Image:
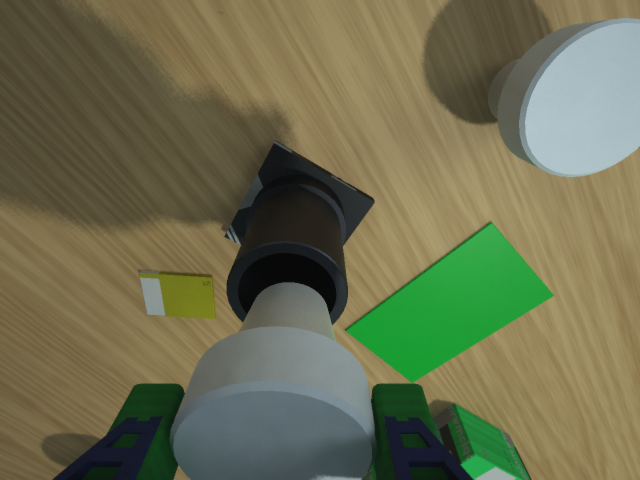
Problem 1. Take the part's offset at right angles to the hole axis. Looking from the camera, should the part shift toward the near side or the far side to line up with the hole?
Near side
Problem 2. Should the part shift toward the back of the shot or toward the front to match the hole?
Toward the front
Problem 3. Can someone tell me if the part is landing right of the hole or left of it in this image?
It's landing right of it.
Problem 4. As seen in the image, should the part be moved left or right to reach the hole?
Left
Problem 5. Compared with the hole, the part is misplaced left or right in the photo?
Right
